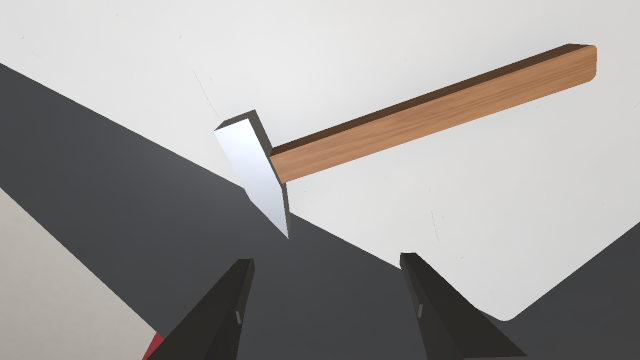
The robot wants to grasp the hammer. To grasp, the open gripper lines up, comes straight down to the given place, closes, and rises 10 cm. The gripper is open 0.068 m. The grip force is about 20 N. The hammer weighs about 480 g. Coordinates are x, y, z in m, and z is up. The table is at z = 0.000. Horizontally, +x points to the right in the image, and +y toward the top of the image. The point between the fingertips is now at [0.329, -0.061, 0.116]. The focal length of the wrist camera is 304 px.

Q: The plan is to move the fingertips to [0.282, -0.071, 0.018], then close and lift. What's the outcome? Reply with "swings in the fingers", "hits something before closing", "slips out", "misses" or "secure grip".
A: secure grip

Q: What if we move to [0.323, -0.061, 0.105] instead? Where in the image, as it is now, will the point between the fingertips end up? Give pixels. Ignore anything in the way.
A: [315, 246]

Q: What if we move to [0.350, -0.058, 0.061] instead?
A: [358, 197]
